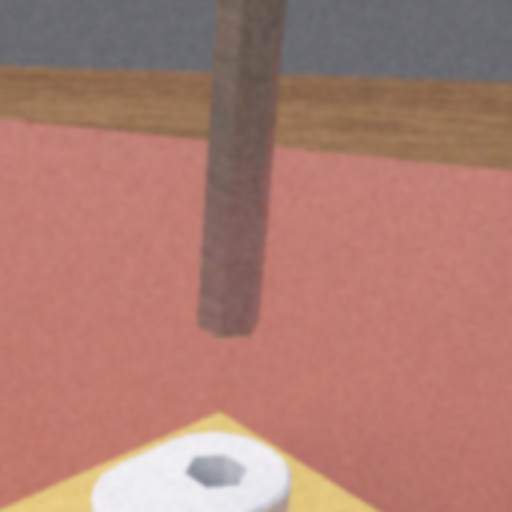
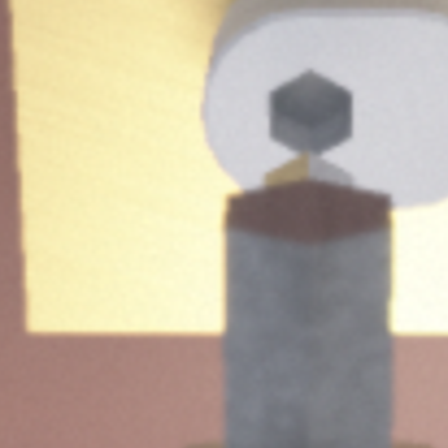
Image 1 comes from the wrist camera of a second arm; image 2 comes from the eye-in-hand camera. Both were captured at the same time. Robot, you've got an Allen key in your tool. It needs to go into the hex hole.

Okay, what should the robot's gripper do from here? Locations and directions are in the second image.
It's lined up and straight, so guide it straight in.
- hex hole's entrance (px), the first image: (216, 470)
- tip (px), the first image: (228, 326)
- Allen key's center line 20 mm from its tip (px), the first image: (238, 184)
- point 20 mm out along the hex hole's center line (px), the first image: (227, 343)
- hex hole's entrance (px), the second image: (310, 115)
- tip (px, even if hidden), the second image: (308, 196)
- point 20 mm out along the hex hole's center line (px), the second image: (309, 185)
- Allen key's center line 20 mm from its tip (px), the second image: (308, 293)
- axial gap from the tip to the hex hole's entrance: 22.4 mm
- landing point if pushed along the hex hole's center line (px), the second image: (309, 116)
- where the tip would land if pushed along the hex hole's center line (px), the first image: (216, 470)
